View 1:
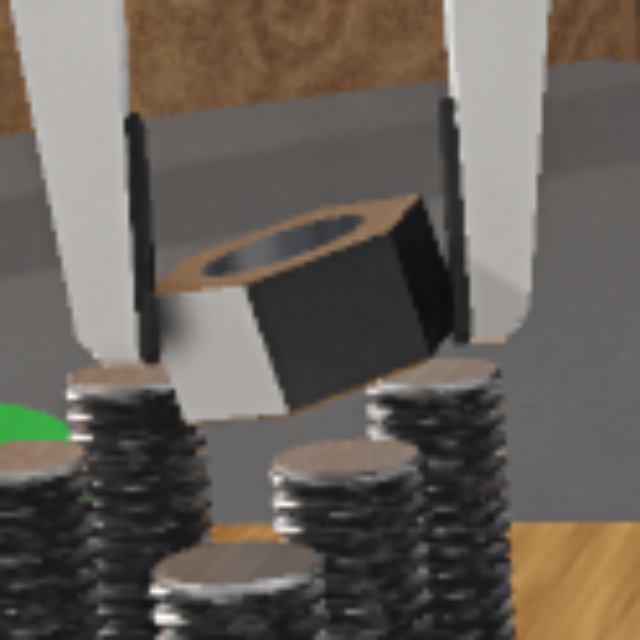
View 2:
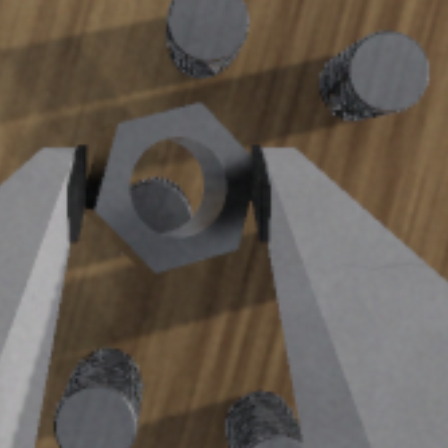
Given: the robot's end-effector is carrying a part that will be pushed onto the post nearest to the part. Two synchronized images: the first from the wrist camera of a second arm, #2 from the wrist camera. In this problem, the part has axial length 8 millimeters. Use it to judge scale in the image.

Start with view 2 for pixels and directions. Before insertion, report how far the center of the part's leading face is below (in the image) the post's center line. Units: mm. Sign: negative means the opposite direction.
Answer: -4.4
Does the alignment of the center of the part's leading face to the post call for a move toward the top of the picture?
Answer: no
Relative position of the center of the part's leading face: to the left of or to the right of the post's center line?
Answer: right
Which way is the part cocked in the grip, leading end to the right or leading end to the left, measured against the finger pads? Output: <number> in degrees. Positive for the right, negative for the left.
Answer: -14.9
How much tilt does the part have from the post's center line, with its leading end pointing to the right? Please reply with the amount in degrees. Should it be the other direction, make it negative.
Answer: -15.0
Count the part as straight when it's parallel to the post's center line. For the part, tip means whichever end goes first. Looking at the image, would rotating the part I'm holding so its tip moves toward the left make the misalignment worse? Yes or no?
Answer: Yes
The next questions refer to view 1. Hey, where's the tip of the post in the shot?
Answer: [346, 456]
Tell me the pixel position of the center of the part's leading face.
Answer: [327, 372]
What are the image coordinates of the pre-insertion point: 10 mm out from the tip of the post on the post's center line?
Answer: [336, 302]
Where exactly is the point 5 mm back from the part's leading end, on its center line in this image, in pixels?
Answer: [301, 297]
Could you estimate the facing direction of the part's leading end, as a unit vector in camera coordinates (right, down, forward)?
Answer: [0.29, 0.93, 0.23]
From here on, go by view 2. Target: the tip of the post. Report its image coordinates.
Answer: [151, 222]
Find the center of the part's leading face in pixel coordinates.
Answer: [158, 185]
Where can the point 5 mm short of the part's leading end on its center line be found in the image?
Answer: [170, 186]
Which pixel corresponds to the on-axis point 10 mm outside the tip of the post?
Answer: [150, 227]
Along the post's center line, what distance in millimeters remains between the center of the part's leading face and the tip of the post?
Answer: 6.5 mm
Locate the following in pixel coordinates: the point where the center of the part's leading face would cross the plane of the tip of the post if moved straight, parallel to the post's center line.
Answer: [159, 184]
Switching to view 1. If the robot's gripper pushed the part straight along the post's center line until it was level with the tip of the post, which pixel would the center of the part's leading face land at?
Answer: [334, 473]
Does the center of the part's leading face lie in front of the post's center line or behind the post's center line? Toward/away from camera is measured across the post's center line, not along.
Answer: in front
